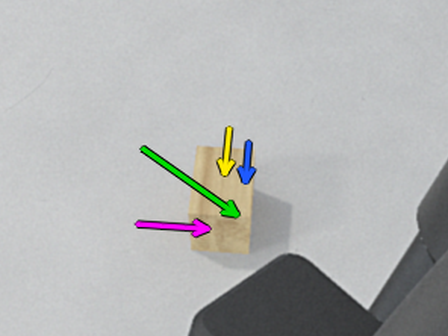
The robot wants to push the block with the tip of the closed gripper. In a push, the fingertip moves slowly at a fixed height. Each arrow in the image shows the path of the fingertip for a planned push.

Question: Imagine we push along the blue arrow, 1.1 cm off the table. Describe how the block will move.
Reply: It slides, and turns clockwise by about 20° (seen from above).
